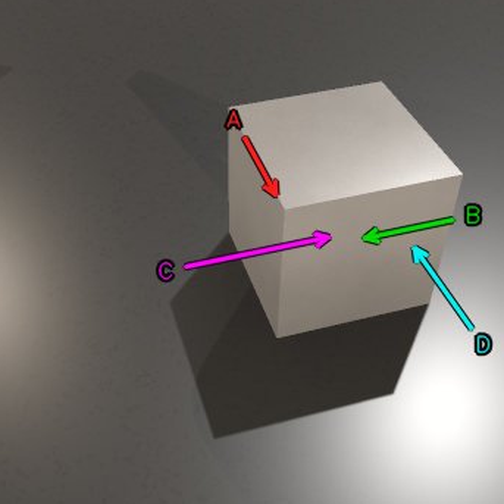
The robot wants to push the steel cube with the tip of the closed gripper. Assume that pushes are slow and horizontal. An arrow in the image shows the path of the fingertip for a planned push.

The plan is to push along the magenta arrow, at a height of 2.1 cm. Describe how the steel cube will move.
It slides, and turns counterclockwise by about 15° (seen from above).
